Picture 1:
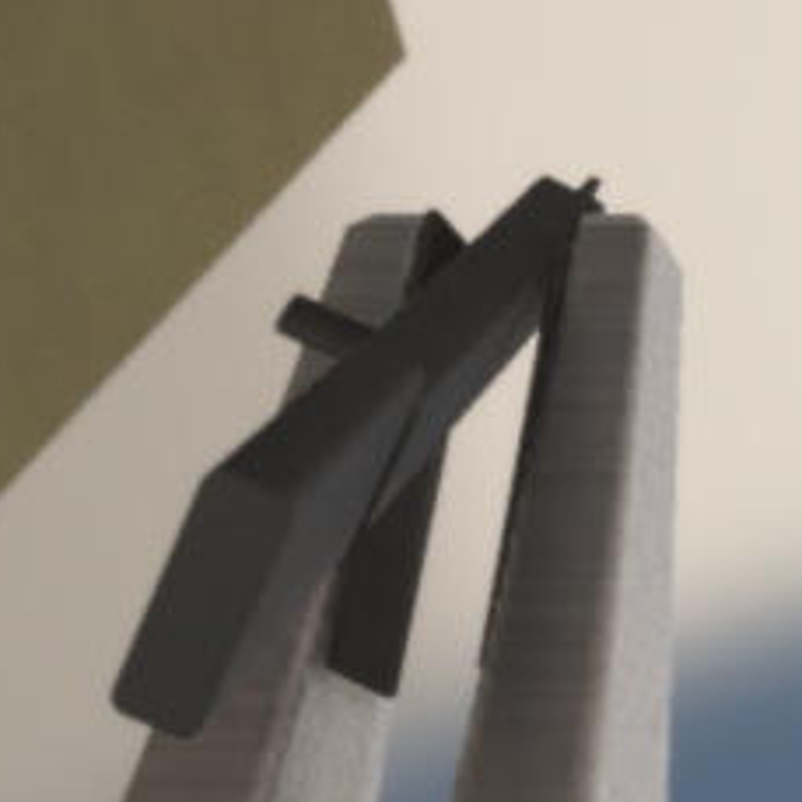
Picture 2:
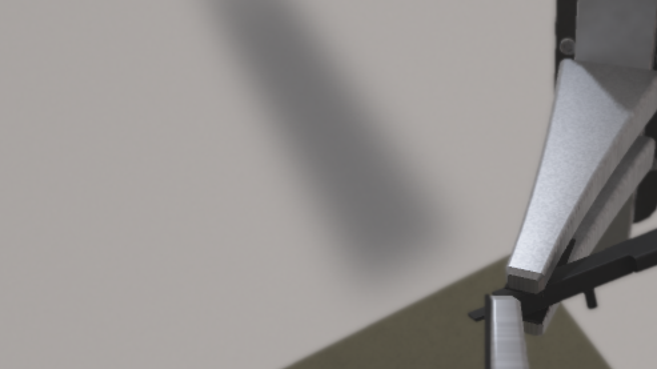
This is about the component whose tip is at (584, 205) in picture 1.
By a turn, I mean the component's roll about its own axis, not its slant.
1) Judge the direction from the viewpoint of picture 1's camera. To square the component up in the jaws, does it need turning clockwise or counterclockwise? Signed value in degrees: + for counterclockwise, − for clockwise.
29
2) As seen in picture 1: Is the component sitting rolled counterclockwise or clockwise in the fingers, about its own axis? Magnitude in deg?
clockwise, 29°
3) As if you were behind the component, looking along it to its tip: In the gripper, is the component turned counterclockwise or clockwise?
clockwise
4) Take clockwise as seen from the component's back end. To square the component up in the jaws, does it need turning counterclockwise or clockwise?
counterclockwise
